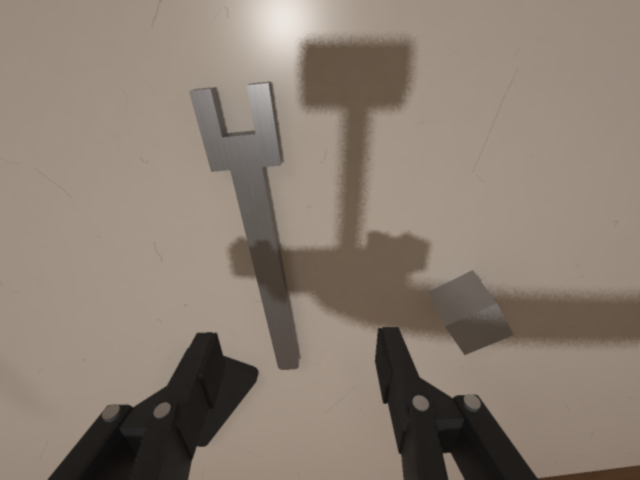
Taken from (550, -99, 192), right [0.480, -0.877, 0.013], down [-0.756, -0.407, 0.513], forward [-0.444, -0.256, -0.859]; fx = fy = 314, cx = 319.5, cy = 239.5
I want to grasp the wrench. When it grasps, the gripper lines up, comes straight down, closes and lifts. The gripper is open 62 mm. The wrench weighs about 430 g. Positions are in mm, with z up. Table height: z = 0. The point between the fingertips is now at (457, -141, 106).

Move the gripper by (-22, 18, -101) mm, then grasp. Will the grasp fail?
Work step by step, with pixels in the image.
Open fingertips: (223, 241) and (312, 238)
Their height above the table: 5 mm
Way in: clear.
The fingers overlap it by 7 mm from their tips.
Width at the pads: 19 mm
Once gripped, the pads press on it head-on.
Weight: about 430 g
Center of mass: (265, 248), 6 mm horizontally from the middle of where it's gripped
The pads can hold that.
Answer: No

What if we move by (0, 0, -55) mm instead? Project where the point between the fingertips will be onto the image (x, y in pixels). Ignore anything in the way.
(303, 266)

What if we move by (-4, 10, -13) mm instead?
(275, 320)

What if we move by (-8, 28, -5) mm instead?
(227, 326)

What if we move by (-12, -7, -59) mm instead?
(304, 281)

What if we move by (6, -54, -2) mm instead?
(414, 373)

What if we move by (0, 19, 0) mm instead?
(256, 331)

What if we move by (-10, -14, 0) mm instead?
(317, 371)

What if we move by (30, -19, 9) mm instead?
(384, 332)
